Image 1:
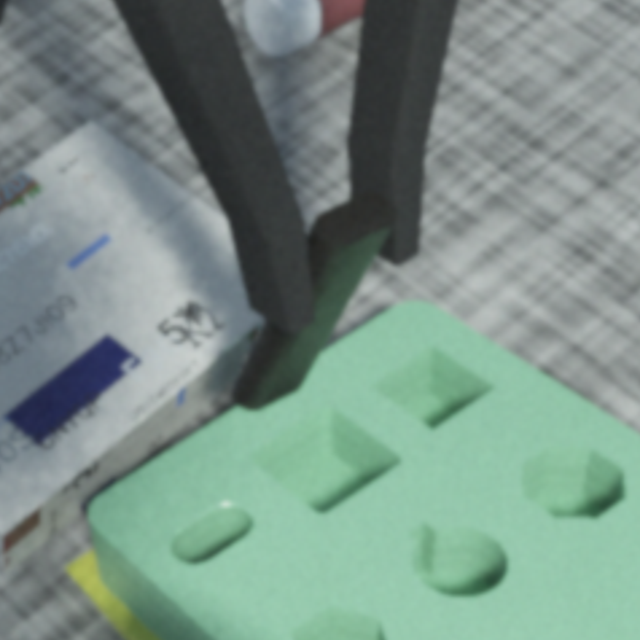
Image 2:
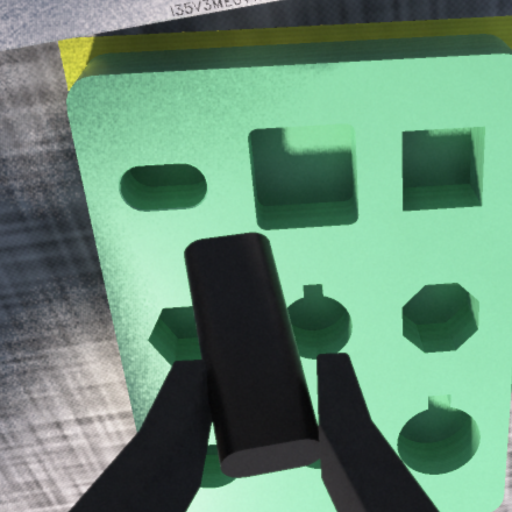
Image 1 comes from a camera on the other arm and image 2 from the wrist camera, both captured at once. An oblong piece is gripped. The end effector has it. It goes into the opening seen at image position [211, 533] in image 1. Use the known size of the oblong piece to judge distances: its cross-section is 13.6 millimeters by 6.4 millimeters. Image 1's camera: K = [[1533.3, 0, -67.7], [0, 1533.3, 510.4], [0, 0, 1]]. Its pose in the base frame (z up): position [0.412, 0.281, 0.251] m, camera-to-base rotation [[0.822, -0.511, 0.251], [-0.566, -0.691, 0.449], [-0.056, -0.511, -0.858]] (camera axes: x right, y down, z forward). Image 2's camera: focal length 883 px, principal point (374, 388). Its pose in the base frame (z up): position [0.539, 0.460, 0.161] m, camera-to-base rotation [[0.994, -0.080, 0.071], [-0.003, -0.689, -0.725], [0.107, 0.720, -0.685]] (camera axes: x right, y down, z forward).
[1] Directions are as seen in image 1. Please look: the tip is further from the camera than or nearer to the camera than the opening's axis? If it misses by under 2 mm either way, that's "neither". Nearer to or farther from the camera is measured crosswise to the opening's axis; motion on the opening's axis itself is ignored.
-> further
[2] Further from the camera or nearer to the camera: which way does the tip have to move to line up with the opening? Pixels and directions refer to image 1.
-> nearer
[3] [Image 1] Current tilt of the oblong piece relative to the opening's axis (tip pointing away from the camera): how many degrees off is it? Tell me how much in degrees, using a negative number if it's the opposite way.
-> 10
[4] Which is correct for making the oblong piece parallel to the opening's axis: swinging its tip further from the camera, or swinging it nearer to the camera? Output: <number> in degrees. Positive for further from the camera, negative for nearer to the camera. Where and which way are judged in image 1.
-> -10
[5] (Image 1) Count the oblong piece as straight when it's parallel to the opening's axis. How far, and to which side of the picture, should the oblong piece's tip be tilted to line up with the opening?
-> 18° to the right
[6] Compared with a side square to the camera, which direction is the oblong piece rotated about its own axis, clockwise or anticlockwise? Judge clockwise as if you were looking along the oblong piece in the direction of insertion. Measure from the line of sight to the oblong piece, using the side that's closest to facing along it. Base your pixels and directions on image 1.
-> clockwise
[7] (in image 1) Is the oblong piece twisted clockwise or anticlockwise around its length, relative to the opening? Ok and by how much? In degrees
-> 1 deg clockwise
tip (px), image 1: (267, 386)
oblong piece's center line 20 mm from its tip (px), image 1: (308, 308)
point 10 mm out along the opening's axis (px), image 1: (208, 494)
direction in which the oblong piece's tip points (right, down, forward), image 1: [-0.12, 0.51, 0.85]
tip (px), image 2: (227, 250)
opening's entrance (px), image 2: (163, 187)
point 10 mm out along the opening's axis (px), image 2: (158, 208)
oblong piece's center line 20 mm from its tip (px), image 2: (248, 345)
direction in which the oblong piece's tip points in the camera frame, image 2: [-0.25, -0.77, 0.59]
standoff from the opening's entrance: 27.5 mm
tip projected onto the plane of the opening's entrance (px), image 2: (233, 188)
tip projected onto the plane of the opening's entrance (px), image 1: (270, 499)
